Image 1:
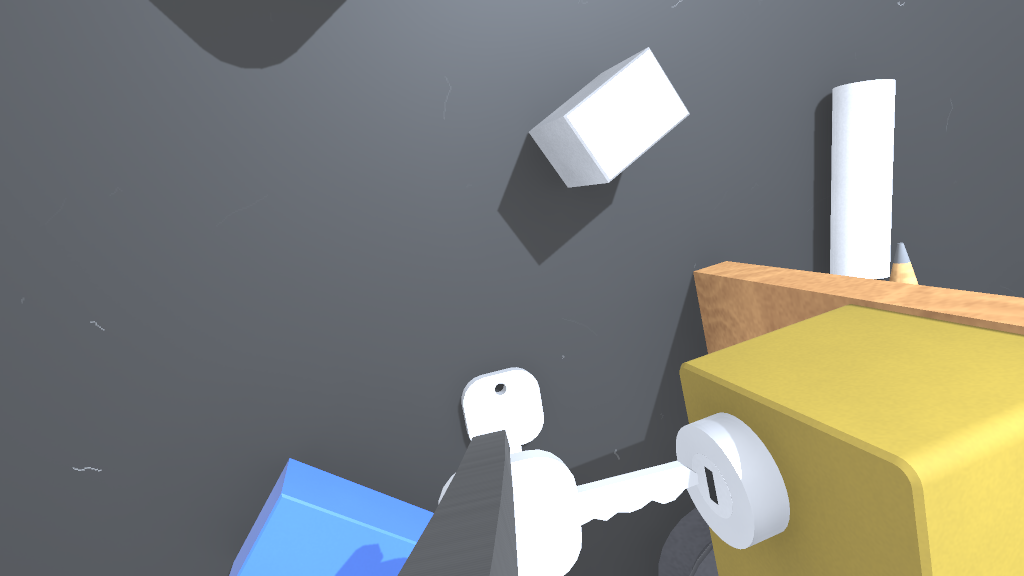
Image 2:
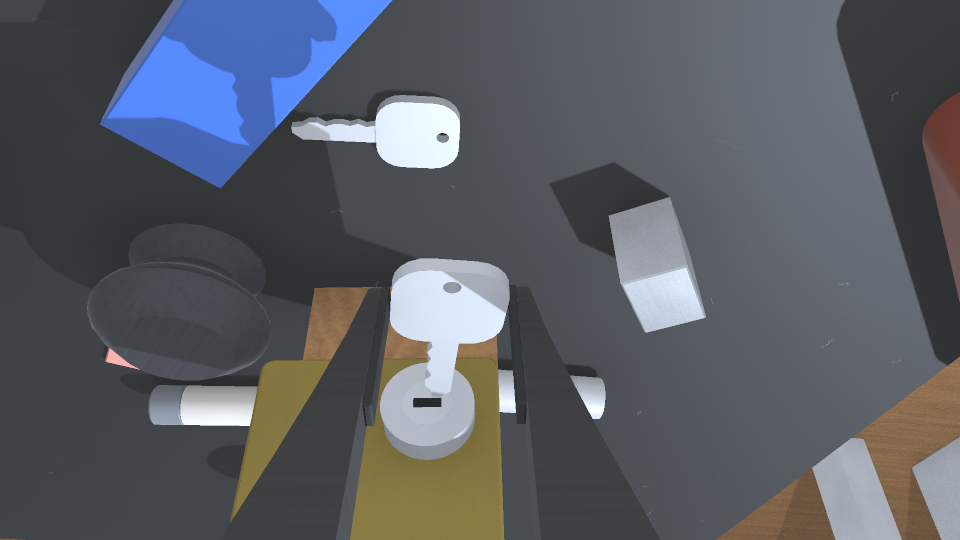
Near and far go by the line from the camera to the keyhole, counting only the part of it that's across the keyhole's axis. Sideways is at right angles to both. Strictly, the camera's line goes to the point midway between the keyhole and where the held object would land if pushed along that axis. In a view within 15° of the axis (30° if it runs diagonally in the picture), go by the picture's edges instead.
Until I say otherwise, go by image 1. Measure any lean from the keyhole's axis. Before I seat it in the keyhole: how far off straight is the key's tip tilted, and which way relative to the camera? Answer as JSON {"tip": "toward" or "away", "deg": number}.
{"tip": "away", "deg": 4}
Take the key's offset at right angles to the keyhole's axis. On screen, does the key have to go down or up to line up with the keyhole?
Down
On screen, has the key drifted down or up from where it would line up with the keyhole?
Up
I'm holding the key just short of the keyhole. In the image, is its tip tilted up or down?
Down
